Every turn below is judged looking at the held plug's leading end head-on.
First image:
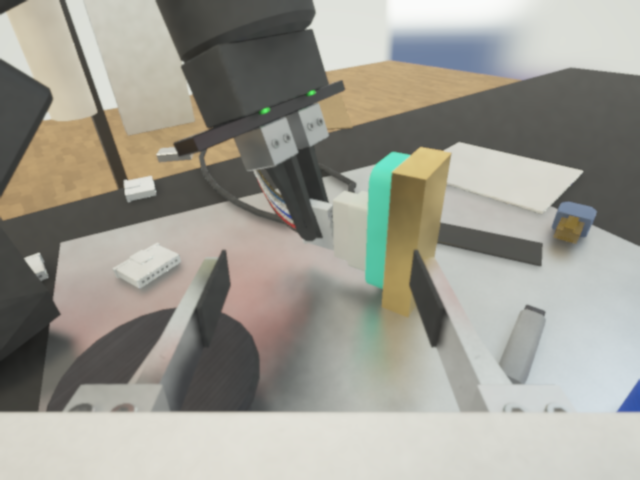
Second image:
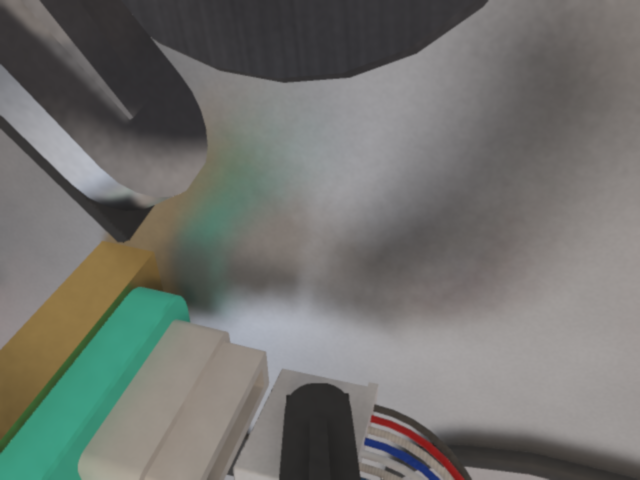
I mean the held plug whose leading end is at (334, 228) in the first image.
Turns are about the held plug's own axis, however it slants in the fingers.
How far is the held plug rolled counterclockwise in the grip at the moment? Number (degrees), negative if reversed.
9
